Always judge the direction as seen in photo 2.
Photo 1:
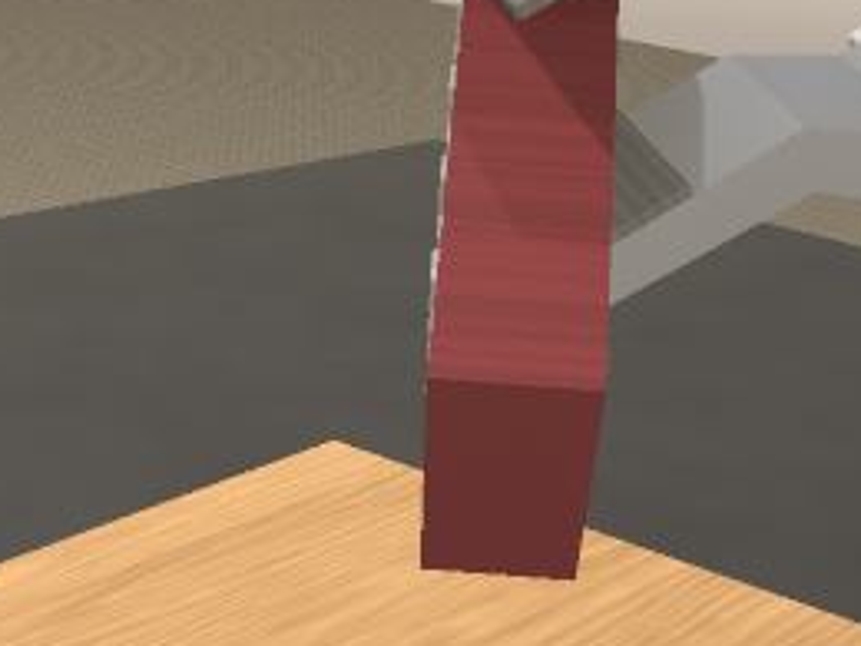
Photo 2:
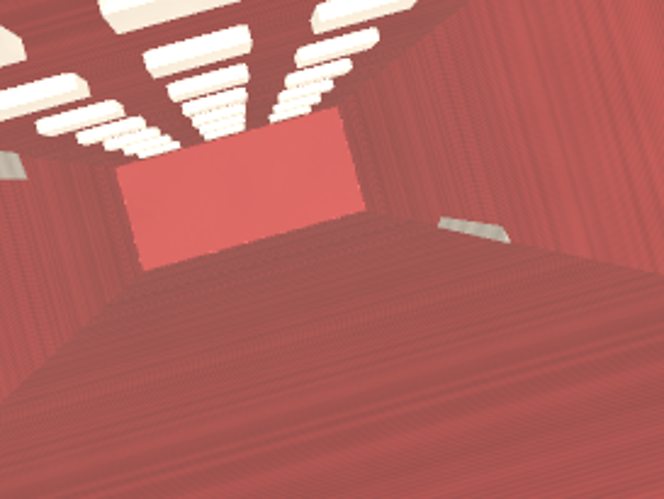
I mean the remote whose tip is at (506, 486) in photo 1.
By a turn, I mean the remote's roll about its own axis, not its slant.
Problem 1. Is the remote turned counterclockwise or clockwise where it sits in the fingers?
Counterclockwise
